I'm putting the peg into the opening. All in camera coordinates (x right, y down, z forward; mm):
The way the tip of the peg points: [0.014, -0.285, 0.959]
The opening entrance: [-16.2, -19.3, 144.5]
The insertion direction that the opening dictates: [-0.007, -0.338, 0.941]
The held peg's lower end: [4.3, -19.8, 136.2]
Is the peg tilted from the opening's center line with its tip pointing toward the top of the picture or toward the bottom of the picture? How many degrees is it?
Down, 3 degrees

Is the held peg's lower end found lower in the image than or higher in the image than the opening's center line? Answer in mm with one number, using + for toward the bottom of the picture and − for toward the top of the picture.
-3.3

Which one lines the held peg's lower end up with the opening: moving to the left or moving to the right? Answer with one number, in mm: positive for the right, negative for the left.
-20.4

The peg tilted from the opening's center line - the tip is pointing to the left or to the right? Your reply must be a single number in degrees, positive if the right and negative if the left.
1
